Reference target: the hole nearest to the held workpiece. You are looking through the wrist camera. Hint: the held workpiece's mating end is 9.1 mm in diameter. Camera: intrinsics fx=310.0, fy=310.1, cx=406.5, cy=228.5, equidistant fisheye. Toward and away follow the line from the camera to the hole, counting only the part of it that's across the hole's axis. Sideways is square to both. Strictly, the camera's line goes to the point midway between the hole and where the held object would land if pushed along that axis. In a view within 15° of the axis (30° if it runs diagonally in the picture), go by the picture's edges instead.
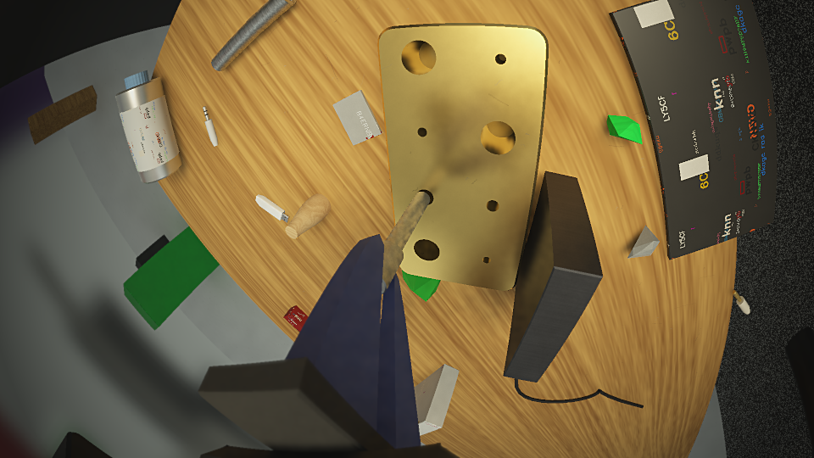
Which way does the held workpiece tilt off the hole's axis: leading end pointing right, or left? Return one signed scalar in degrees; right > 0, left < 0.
0
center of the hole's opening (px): (424, 197)
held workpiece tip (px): (422, 198)
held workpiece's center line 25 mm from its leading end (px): (408, 222)
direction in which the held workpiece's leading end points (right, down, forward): [0.33, -0.56, 0.76]
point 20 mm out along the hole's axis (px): (414, 215)
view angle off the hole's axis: 34°
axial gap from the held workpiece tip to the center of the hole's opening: 1.0 mm
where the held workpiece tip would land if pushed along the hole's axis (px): (423, 197)
